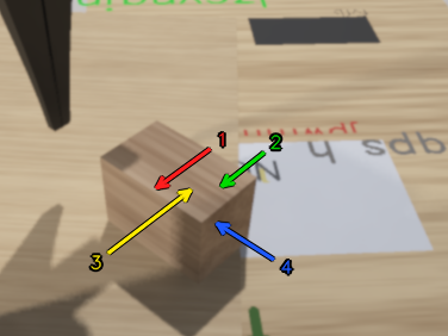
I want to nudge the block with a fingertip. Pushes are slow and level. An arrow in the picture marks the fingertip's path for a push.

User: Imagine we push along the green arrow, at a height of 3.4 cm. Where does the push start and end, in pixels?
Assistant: From (263, 153) to (222, 185)

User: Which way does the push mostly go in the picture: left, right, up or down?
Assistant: left

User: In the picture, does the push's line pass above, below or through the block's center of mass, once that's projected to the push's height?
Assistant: Below it

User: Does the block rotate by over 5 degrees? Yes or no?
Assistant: Yes
